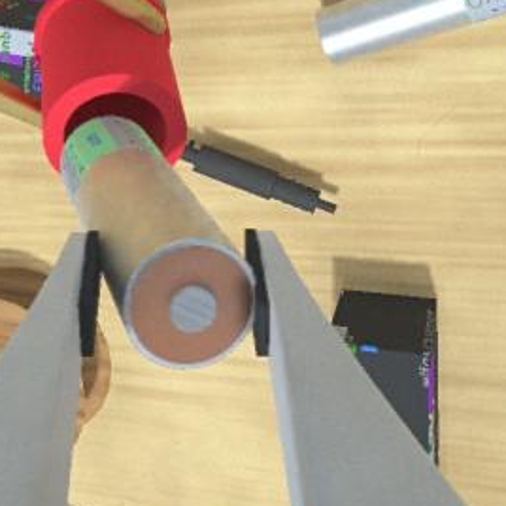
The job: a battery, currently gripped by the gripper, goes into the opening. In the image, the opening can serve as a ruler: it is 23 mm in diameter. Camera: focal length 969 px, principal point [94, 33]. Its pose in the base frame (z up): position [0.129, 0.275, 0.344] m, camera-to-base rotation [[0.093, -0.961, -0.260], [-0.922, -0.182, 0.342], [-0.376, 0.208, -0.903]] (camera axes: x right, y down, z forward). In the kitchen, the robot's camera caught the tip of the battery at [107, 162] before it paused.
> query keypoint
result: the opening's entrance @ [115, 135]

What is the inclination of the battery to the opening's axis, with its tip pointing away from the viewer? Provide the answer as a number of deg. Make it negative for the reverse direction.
+19
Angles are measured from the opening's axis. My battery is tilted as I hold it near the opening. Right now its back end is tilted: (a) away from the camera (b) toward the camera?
b
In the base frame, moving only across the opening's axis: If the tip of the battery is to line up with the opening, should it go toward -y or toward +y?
-y
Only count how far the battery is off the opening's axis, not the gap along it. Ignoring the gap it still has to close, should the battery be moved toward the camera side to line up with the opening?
Yes
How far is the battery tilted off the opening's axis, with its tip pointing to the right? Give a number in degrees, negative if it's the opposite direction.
-8
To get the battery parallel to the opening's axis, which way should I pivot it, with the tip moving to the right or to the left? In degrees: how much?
8° right
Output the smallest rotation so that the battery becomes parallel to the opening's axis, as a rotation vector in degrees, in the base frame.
[-4, -17, -10]
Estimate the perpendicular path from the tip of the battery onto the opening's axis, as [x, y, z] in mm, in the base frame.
[4.5, -1.8, 0.3]
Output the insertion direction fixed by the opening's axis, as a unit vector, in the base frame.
[0.25, 0.44, -0.86]
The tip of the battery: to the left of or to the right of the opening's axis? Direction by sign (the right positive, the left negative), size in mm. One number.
-2.4
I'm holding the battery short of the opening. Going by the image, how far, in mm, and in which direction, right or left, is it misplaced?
2.4 mm, left
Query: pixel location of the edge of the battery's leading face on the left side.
[60, 170]
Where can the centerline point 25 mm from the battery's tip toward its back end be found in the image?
[130, 201]
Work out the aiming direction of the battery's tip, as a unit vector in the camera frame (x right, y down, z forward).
[-0.17, -0.18, 0.97]
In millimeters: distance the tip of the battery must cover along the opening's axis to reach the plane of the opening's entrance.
3.5 mm
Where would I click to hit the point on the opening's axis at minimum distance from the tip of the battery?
[116, 145]
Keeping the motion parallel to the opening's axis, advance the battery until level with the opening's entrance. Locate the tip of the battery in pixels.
[106, 152]
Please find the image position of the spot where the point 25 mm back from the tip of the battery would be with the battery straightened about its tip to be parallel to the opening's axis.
[116, 239]
